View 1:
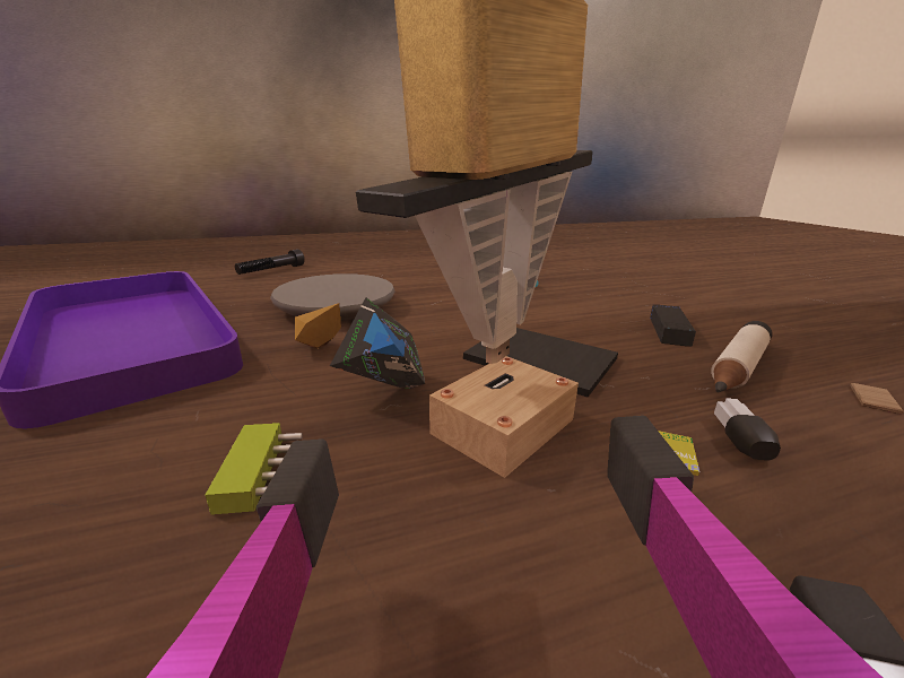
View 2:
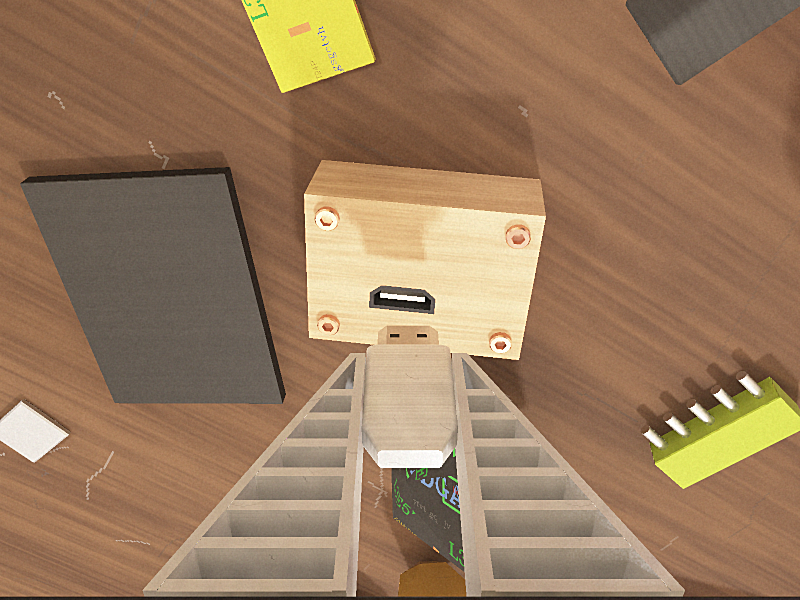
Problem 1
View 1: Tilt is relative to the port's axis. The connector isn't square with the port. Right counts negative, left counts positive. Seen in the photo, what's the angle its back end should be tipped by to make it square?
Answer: -3°

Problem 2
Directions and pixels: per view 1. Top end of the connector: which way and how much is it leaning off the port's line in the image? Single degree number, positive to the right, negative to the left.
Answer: -3°

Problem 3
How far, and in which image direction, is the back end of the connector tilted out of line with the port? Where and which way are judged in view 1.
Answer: 3° to the left

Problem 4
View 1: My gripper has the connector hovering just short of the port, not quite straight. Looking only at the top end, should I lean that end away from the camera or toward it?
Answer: Away from the camera.

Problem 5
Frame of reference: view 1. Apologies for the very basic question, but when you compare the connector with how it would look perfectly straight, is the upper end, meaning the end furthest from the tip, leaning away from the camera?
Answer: No

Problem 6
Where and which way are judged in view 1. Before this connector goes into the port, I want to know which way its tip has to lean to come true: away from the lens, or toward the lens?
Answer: Toward the lens

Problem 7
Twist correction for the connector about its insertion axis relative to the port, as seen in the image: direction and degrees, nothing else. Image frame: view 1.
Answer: clockwise 3°

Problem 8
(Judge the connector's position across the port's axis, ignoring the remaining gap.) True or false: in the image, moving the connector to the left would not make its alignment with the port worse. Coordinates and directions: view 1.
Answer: False

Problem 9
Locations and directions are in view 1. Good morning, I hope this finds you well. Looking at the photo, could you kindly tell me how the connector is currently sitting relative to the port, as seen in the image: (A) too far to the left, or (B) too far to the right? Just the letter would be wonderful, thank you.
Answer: A

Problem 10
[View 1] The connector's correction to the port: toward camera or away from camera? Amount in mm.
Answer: Away from camera, 2 mm.

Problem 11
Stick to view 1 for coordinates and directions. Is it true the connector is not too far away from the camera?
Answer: Yes
